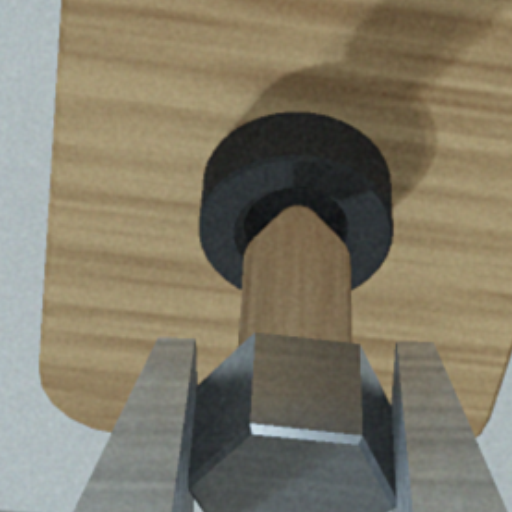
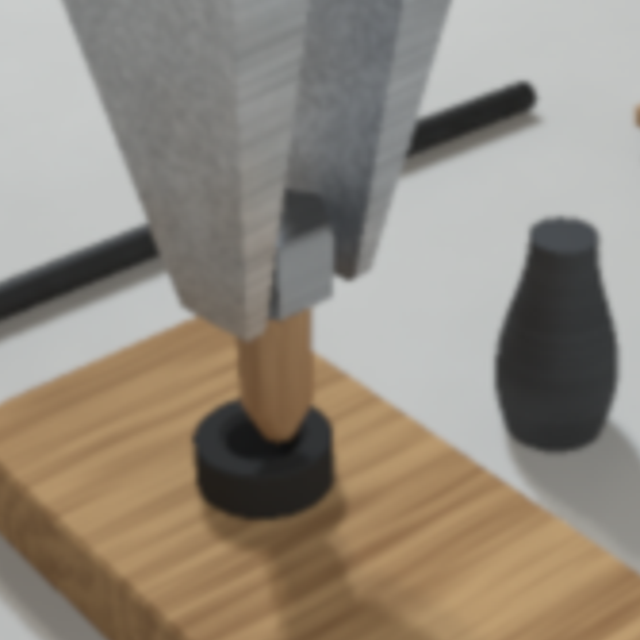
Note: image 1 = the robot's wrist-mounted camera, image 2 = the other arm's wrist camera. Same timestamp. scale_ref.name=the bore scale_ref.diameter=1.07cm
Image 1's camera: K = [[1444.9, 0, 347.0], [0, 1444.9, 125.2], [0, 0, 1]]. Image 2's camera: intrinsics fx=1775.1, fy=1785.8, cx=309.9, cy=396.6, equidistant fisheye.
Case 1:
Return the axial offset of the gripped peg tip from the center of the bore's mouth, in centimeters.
0.2
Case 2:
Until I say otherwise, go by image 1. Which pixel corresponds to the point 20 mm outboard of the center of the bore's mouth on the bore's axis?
(293, 378)
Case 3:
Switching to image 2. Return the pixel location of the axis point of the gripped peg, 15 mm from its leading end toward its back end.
(274, 341)
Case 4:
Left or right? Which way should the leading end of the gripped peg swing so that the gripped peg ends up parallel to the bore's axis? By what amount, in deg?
0°
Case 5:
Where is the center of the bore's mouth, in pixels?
(262, 433)
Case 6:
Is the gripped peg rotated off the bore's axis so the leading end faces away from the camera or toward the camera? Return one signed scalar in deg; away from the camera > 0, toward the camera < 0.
0
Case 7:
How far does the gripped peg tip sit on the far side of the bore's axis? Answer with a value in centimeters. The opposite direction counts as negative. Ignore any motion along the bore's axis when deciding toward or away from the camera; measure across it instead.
-0.3
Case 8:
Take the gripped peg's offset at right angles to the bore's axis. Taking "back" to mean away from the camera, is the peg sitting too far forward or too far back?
too far forward
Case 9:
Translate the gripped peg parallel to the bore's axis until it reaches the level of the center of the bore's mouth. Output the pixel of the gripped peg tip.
(279, 444)
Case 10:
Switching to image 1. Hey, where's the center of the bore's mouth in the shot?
(296, 234)
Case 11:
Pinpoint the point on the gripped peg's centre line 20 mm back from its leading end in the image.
(294, 368)
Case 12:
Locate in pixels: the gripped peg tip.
(297, 222)
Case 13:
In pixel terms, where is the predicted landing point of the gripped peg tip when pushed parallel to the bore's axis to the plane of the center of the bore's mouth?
(298, 208)
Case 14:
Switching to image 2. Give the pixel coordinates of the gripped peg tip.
(279, 431)
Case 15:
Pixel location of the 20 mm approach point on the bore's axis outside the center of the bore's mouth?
(256, 313)
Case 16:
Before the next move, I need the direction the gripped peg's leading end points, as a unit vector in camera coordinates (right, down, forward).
[0.03, 0.82, 0.58]
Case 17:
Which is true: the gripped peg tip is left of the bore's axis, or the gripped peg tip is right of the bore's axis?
right
